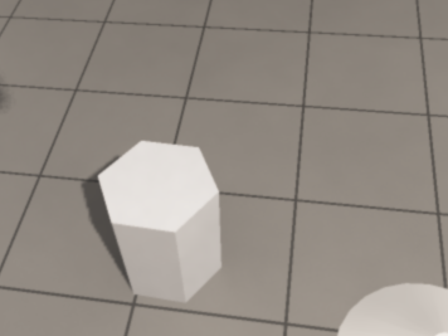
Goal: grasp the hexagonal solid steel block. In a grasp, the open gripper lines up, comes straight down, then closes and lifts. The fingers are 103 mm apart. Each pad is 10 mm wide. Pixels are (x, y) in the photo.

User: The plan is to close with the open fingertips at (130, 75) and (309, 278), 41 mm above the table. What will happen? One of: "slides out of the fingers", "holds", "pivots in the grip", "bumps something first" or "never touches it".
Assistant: slides out of the fingers
